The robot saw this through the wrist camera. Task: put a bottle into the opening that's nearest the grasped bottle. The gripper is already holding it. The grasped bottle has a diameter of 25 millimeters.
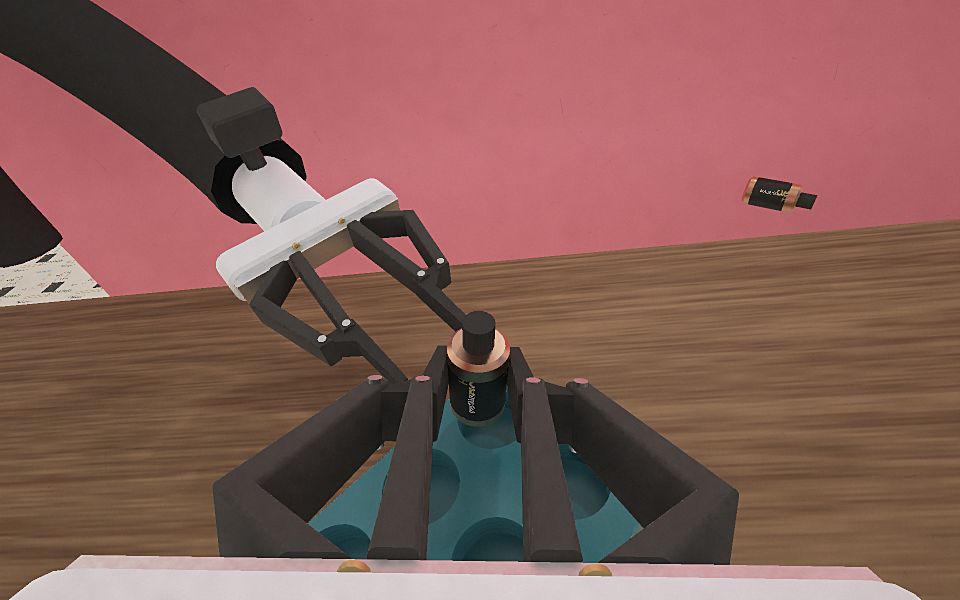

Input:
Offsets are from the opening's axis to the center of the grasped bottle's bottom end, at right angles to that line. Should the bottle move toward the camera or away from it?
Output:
toward
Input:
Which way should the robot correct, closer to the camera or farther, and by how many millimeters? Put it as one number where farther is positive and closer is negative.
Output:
-1.0 mm
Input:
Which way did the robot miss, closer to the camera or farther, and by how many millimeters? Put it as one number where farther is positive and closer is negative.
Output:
+1.0 mm
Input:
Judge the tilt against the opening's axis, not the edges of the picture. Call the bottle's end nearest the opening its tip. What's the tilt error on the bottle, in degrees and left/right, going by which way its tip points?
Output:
8.0° left
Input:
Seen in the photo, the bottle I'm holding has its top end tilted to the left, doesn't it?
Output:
No
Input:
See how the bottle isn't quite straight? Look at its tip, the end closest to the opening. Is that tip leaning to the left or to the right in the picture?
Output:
Left
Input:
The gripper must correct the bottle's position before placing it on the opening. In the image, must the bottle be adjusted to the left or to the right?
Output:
To the right
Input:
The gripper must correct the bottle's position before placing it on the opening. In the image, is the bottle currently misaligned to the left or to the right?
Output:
To the left
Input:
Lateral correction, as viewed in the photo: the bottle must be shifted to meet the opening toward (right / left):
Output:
Right
